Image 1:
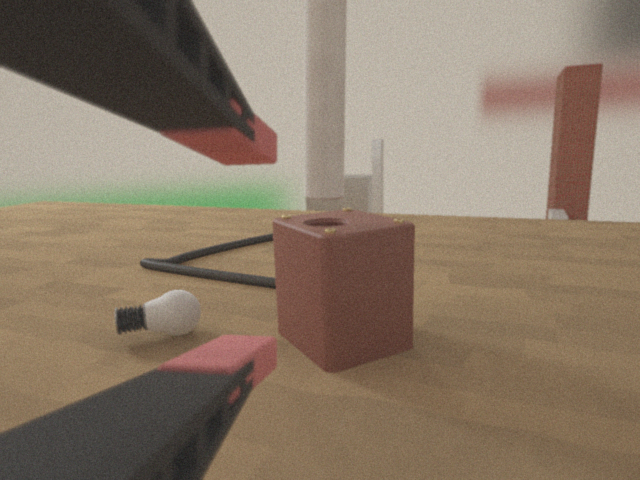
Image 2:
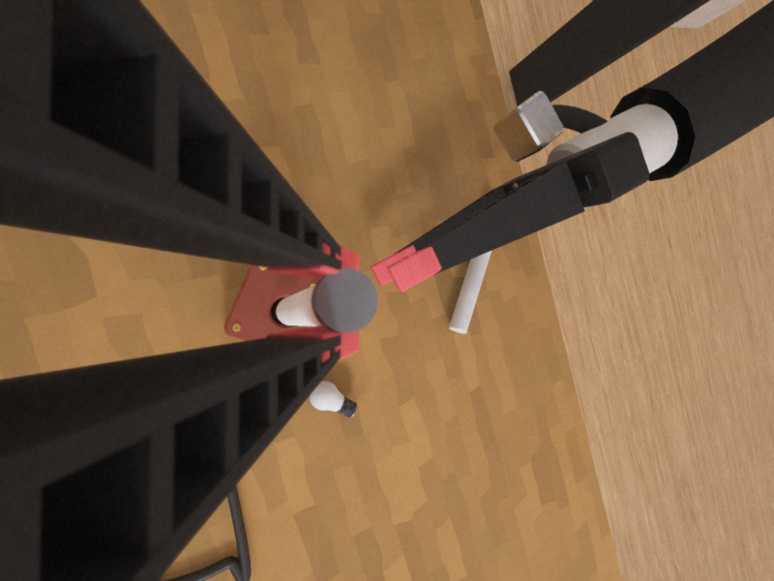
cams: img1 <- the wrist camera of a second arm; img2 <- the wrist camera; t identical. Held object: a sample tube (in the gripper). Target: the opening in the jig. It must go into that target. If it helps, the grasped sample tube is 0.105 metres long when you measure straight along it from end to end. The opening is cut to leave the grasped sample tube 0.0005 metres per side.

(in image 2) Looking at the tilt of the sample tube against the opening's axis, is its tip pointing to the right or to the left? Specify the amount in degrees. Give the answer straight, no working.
1° right
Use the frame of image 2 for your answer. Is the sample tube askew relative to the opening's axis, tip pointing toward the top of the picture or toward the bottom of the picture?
Down
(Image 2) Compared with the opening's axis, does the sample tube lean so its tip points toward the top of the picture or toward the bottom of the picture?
Down
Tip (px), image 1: (324, 197)
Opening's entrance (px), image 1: (326, 221)
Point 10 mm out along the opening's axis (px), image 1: (326, 196)
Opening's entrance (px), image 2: (285, 311)
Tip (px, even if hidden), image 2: (290, 311)
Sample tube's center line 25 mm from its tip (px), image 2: (298, 309)
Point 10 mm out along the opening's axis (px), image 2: (288, 311)
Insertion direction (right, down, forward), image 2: [-0.42, 0.04, 0.90]
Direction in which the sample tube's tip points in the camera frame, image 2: [-0.41, 0.07, 0.91]
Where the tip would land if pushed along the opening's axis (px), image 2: (287, 311)
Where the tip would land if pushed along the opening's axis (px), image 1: (325, 222)
